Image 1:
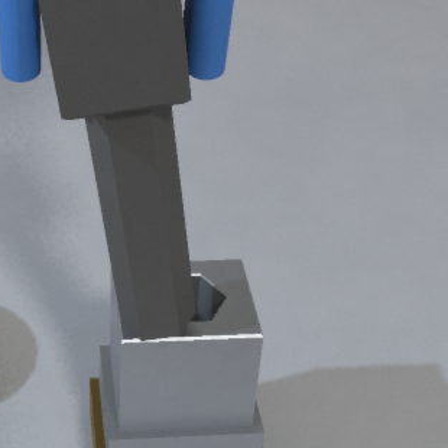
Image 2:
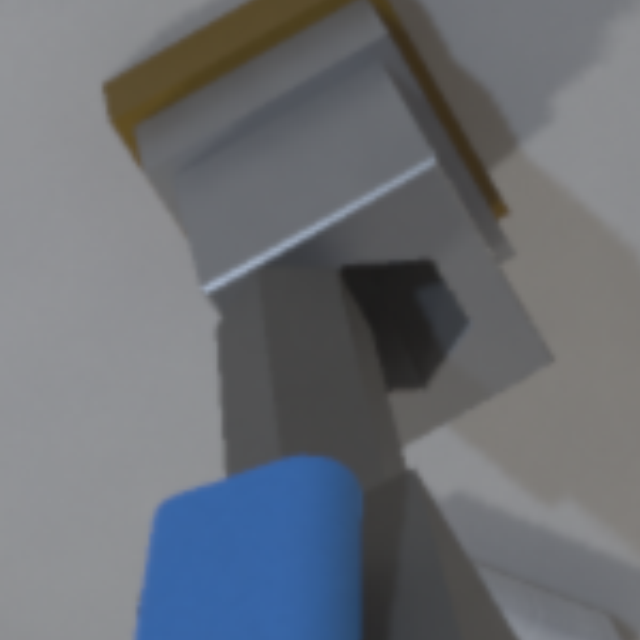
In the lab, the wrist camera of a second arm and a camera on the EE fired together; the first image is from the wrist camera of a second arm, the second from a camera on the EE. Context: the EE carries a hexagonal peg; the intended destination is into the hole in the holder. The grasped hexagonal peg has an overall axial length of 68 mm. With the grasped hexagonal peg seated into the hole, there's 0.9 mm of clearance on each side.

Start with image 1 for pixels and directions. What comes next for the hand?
Swing the hexagonal peg's rear end 8° to the right and 4° away from the viewer, pivoting on its leading end. Shift the hexagonal peg 4.5 mm to the right and 7.2 mm away from the viewer. Then push it straight in.
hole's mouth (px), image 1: (184,297)
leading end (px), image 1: (158,316)
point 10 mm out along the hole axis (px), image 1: (187,253)
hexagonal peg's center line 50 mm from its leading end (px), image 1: (121,65)
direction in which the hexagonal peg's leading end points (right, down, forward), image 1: [0.14, 0.73, 0.67]
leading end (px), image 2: (293,328)
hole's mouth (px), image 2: (385,330)
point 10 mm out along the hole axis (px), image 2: (411,390)
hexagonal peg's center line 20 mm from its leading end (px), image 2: (311,436)
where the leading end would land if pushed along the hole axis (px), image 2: (291,321)
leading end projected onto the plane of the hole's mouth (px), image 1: (157,321)
